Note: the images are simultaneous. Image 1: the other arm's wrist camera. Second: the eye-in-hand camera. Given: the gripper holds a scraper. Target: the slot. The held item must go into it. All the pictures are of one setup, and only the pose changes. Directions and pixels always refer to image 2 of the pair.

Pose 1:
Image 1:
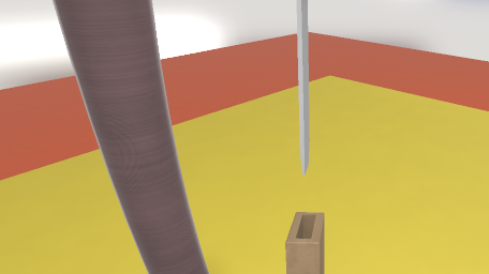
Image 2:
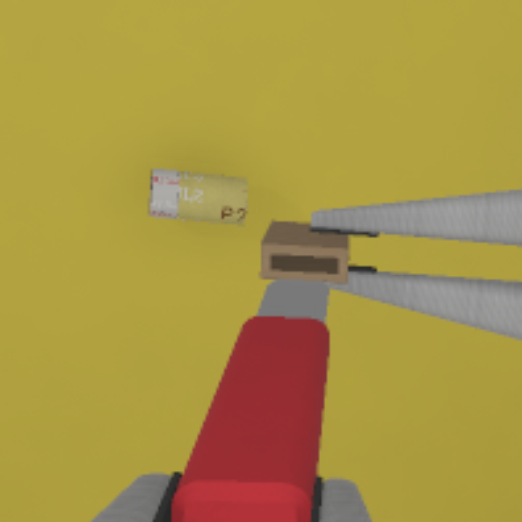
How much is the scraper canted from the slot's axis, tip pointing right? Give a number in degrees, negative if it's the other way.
0.0
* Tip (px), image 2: (300, 281)

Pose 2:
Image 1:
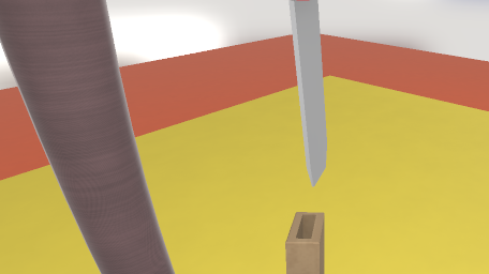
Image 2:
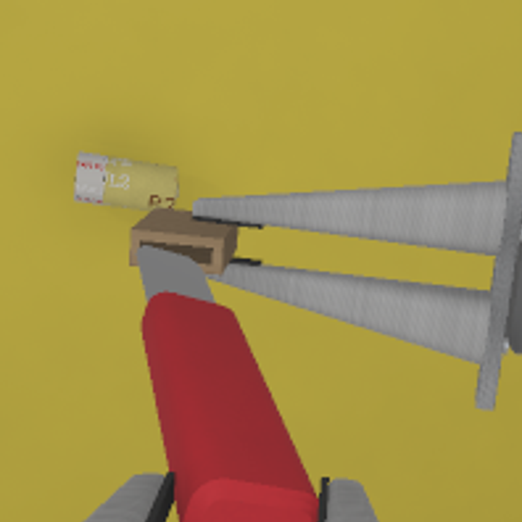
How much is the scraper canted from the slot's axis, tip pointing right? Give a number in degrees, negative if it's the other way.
-15.4
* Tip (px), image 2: (166, 251)

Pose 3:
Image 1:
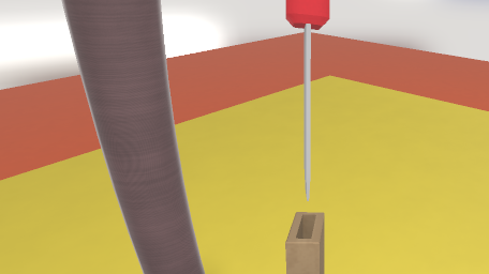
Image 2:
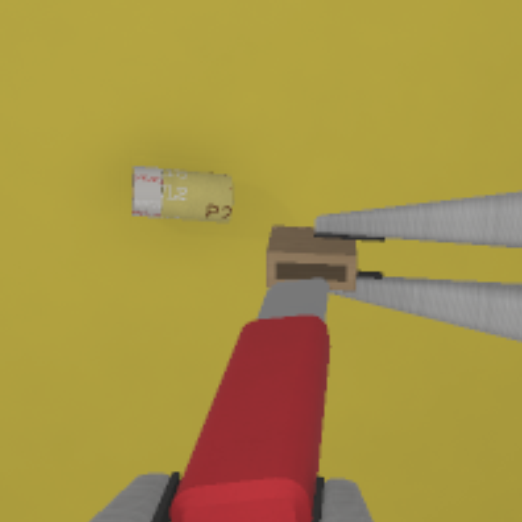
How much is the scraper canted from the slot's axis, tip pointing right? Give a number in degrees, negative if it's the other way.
+2.0
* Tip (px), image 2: (300, 281)

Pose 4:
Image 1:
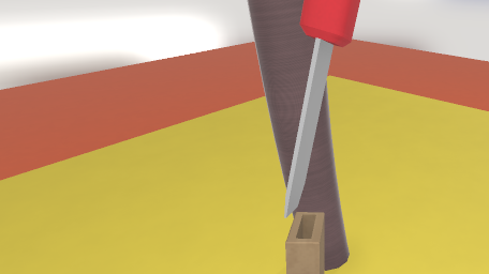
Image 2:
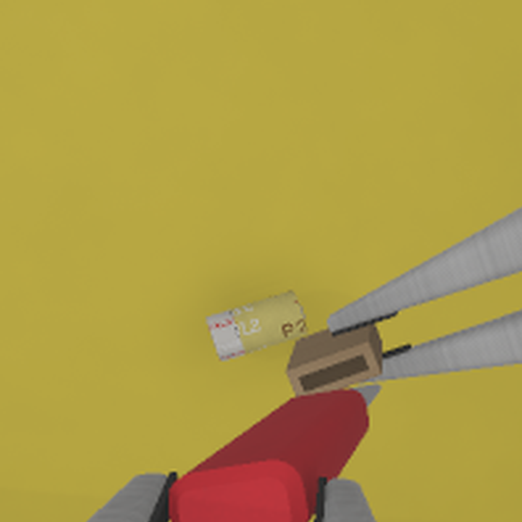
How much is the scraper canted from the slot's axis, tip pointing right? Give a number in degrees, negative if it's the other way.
+6.7
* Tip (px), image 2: (355, 388)
